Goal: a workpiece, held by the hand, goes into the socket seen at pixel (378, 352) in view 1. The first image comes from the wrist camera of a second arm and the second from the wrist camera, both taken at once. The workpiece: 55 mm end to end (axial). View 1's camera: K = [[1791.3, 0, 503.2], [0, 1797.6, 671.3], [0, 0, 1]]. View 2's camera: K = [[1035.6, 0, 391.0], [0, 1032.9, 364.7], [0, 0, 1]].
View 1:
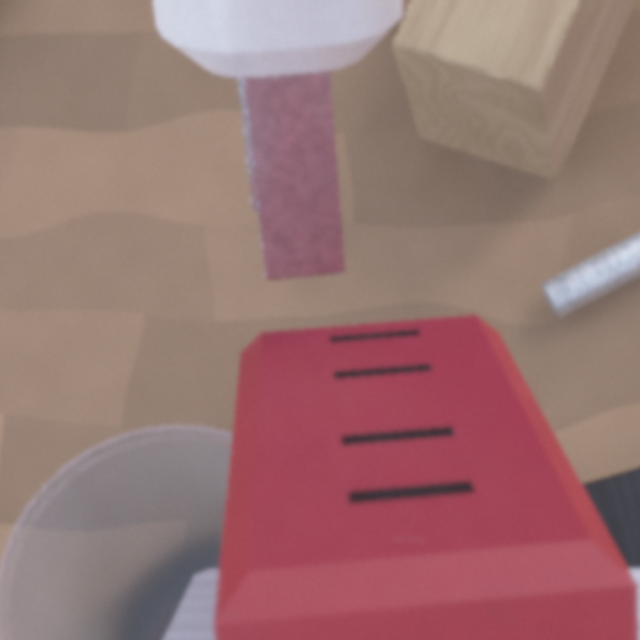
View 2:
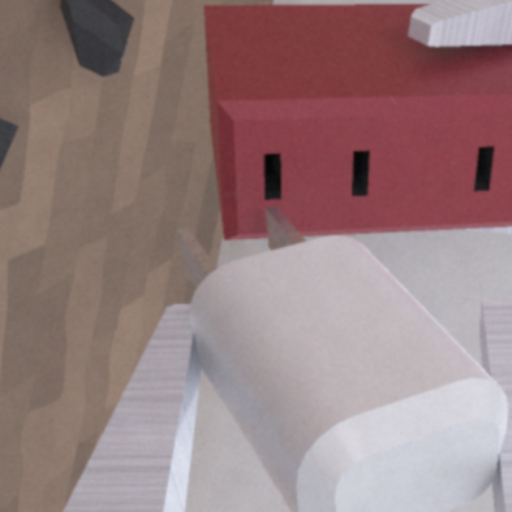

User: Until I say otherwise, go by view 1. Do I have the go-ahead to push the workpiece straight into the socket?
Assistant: Not yet. Swing the workpiece's back end 17° farther from the camera, pivoting on its tip. Turn it 4° clockwise, as seen from its back end. Move the workpiece 6 mm right and 13 mm closer to the camera. Then push it straight in.
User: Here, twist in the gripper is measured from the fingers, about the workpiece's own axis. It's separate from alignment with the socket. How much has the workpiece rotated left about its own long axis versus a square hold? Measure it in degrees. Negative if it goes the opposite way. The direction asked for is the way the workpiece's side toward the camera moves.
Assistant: 0
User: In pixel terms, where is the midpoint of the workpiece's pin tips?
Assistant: [297, 240]
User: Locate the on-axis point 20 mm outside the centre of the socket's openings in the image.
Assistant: [355, 79]
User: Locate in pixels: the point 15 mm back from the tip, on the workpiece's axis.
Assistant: [280, 58]
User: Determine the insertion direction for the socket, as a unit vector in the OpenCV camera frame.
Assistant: [0.06, 0.92, 0.38]
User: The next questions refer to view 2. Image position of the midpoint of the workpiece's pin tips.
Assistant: [228, 236]
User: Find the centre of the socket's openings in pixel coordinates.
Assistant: [317, 175]
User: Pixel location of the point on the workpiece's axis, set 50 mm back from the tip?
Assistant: [396, 451]
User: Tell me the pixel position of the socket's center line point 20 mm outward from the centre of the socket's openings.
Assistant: [337, 244]
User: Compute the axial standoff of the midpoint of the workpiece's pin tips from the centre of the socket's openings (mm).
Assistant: 7 mm
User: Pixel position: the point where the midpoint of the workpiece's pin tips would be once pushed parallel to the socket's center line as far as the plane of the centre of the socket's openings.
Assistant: [225, 212]
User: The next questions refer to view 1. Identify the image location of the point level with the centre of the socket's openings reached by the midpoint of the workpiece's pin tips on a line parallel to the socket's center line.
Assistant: [305, 324]
